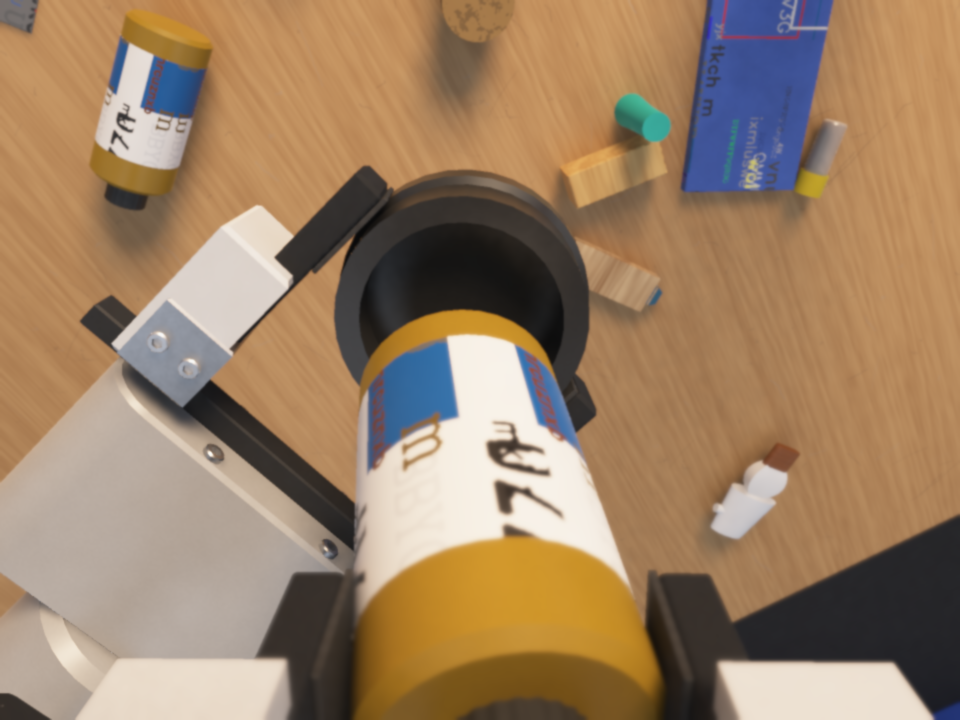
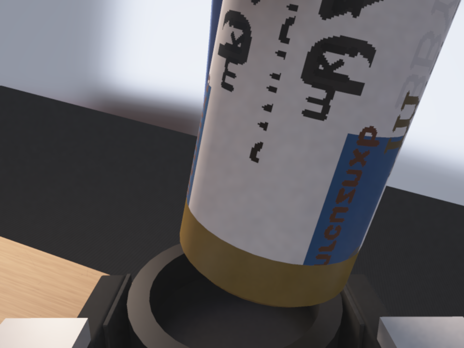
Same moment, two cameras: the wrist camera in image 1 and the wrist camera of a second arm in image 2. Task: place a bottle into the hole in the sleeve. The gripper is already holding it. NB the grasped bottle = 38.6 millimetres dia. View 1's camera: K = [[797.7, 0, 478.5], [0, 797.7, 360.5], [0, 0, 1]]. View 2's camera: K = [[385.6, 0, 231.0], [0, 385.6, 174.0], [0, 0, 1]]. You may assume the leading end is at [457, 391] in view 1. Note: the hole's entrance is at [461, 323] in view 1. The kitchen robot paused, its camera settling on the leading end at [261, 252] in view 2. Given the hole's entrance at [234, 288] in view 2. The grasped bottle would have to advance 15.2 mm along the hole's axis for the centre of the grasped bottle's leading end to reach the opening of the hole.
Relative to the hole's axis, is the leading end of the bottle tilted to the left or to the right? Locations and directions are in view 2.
left

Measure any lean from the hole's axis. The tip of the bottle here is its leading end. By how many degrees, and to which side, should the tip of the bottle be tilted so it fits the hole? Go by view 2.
11° to the right

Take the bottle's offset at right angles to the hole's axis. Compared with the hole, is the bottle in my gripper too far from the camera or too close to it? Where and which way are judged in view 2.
It's too close to the camera.

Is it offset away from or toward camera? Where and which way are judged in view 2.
Toward
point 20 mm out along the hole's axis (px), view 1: [457, 360]
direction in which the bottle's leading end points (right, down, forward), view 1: [-0.11, -0.52, 0.85]
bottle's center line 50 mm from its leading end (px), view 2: [327, 25]
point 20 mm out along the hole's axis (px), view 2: [236, 220]
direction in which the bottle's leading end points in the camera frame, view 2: [-0.21, 0.90, 0.38]
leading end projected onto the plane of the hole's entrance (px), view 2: [259, 305]
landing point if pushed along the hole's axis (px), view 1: [459, 361]
